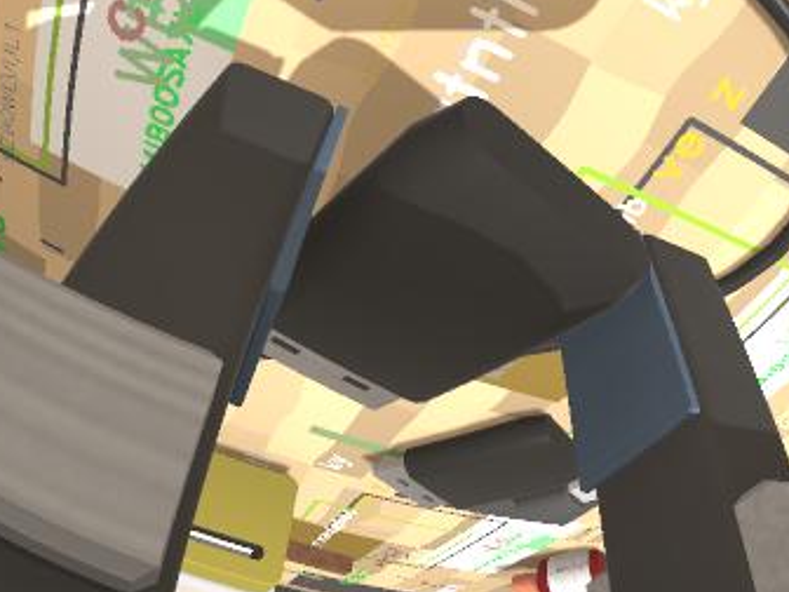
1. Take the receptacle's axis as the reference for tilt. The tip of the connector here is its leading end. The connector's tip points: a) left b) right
a

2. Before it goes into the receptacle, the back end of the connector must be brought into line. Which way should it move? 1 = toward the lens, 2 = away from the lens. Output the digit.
2

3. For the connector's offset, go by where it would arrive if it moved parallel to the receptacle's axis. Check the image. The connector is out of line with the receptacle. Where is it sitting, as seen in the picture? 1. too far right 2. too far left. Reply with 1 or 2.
1

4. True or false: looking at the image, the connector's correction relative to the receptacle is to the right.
False

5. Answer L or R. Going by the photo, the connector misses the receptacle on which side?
R

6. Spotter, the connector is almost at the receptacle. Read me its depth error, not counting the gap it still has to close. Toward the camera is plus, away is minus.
-5.9 mm

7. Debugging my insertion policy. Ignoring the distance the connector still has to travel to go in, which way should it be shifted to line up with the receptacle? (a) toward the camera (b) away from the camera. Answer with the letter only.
a
